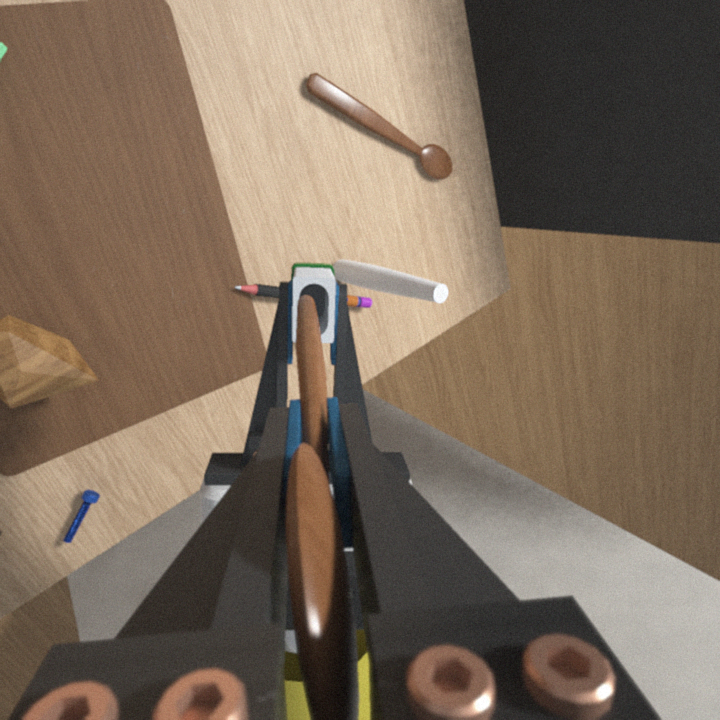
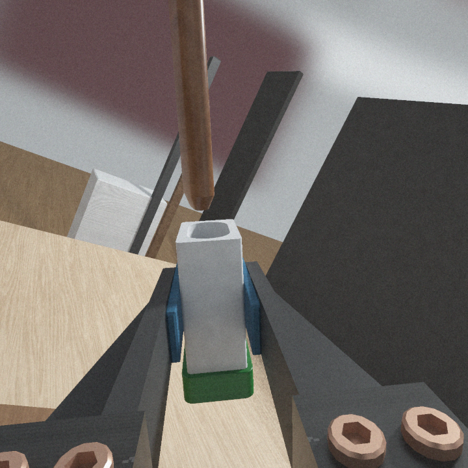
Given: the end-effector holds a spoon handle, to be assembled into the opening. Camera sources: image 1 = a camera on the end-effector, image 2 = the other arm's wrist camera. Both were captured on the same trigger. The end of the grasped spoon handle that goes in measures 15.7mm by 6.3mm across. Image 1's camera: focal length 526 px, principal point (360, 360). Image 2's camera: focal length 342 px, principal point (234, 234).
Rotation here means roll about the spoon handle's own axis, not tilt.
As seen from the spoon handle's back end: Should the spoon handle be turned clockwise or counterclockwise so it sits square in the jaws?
Clockwise
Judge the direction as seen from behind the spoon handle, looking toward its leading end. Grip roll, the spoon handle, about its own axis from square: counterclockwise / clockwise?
Counterclockwise
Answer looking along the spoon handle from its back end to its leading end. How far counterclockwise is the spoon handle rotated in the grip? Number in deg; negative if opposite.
9
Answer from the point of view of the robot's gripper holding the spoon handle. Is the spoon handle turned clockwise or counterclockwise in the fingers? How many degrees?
Counterclockwise, 9°
